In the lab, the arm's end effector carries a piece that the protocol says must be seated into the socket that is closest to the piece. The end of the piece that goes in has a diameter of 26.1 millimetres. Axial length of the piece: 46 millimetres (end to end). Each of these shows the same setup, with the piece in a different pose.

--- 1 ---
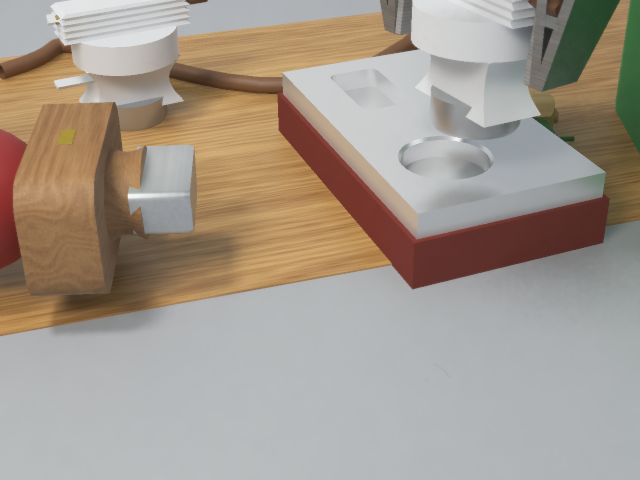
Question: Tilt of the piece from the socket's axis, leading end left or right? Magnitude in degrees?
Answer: 0°
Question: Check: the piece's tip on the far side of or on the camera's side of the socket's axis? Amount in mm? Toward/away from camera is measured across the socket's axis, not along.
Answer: 5.4 mm to the camera's side
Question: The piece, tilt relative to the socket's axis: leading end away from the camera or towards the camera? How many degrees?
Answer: 3° towards
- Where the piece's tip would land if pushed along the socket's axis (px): (471,166)
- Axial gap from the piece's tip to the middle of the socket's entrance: 14.3 mm

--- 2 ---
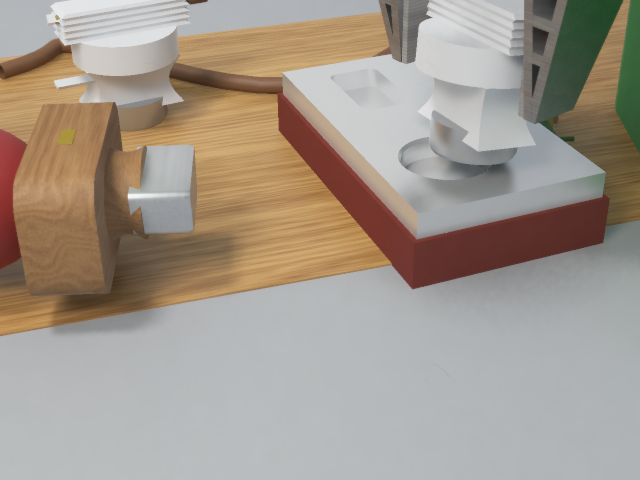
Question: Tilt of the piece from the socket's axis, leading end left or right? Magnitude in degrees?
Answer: 3° left
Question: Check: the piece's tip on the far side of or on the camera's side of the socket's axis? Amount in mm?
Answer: 2.6 mm to the camera's side
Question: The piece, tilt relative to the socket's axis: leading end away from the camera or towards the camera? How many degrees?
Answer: 7° towards
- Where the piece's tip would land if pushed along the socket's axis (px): (471,162)
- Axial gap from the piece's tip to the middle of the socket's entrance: 4.3 mm

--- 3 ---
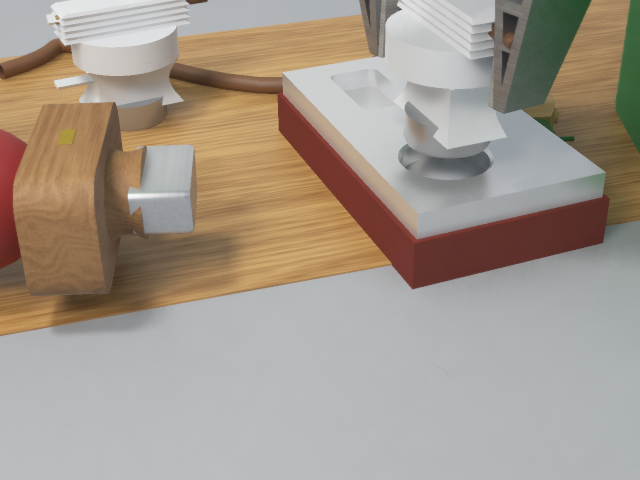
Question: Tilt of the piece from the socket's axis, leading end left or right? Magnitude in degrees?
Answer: 0°
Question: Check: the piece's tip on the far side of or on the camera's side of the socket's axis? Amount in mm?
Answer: 0.3 mm to the far side
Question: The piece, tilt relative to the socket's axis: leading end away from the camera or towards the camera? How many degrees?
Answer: 0°
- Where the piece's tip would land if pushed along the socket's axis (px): (446,156)
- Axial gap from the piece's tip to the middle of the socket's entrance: 5.9 mm

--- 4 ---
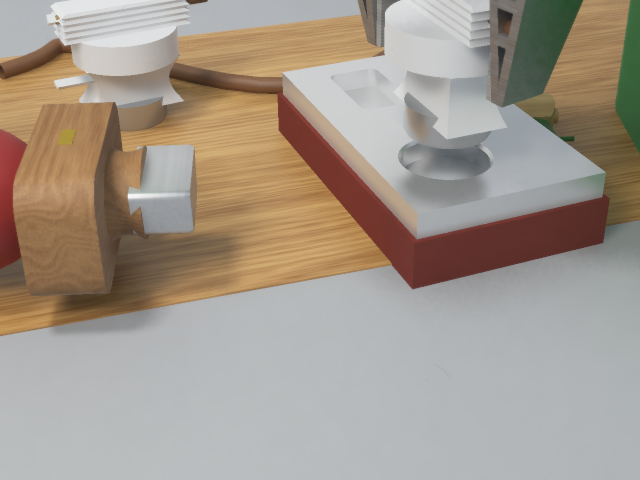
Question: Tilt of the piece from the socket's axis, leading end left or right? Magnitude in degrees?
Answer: 0°
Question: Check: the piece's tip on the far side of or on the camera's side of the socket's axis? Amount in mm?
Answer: 0.0 mm
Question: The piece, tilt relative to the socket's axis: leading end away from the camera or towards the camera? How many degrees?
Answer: 0°
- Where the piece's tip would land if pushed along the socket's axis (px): (445,157)
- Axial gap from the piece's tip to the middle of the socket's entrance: 8.9 mm

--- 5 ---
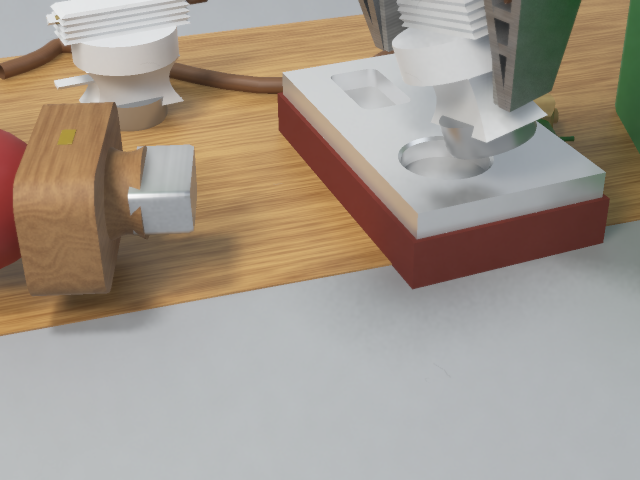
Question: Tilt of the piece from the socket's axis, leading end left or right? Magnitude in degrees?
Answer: 19° right
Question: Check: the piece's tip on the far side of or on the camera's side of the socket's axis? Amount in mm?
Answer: 11.4 mm to the camera's side
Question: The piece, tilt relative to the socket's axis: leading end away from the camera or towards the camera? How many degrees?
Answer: 7° towards
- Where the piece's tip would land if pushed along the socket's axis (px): (489,177)
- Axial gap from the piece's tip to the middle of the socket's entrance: 11.9 mm

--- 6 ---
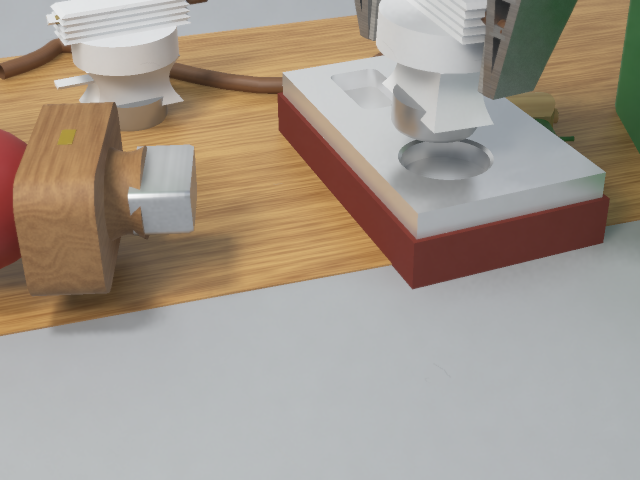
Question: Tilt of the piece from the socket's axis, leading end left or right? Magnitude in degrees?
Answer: 3° left
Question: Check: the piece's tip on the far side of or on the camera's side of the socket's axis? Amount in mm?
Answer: 3.4 mm to the far side
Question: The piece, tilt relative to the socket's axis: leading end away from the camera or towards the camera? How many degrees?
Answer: 1° away
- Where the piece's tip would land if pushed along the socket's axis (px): (432,151)
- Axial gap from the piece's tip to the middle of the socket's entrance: 9.2 mm
